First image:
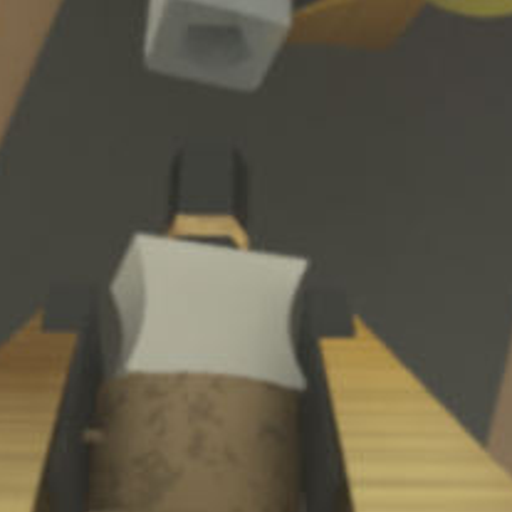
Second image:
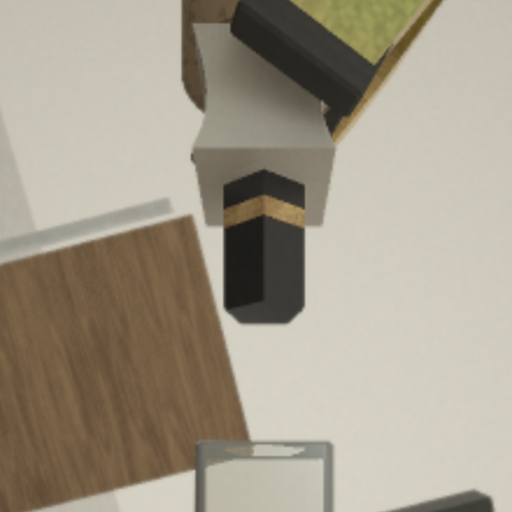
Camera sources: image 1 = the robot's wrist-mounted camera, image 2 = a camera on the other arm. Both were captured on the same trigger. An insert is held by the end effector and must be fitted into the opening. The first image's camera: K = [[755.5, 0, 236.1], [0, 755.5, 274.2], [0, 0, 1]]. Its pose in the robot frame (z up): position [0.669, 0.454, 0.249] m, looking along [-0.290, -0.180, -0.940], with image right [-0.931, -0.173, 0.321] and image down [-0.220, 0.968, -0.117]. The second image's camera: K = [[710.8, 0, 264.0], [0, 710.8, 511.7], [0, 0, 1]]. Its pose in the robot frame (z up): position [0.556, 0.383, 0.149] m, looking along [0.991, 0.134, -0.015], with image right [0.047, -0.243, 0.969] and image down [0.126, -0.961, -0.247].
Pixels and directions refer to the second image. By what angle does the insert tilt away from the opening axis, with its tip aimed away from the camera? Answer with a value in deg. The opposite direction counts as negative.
0.2
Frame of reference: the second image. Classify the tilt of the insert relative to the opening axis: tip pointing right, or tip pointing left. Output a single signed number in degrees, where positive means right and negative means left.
0.0
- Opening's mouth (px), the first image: x=214, y=48
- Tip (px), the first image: x=209, y=158
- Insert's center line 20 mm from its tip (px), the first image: x=203, y=297
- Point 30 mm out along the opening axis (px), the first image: x=205, y=237
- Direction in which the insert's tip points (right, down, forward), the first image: [0.02, -0.92, 0.38]
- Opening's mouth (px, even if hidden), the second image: x=264, y=451
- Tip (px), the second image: x=264, y=314
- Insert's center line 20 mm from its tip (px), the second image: x=264, y=169
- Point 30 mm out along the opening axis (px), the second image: x=264, y=229
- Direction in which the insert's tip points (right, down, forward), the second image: [0.00, 1.00, -0.06]
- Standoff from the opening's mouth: 18.3 mm
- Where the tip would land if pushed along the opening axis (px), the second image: x=264, y=451
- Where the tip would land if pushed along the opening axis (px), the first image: x=214, y=48
